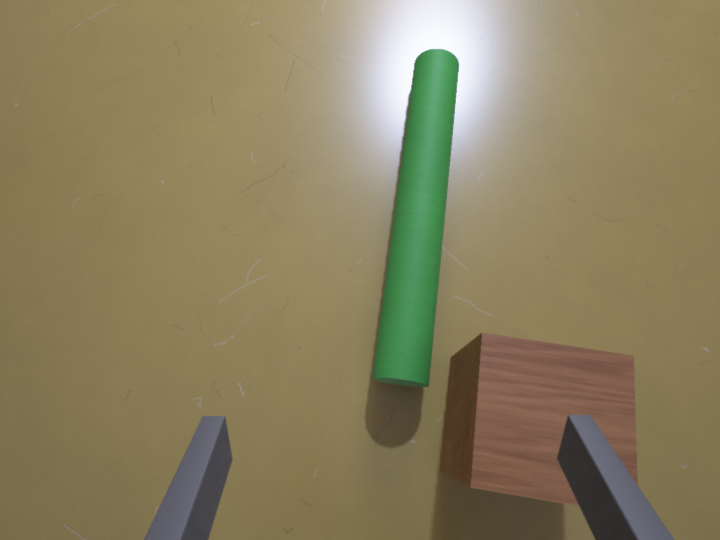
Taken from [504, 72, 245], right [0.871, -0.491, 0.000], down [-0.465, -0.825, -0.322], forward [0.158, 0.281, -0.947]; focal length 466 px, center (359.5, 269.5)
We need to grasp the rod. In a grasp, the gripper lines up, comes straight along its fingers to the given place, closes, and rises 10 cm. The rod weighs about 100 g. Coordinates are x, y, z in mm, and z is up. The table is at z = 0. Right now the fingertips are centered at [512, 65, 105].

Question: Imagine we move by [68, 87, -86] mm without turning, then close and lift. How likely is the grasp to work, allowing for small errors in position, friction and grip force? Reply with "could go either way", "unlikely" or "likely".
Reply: likely
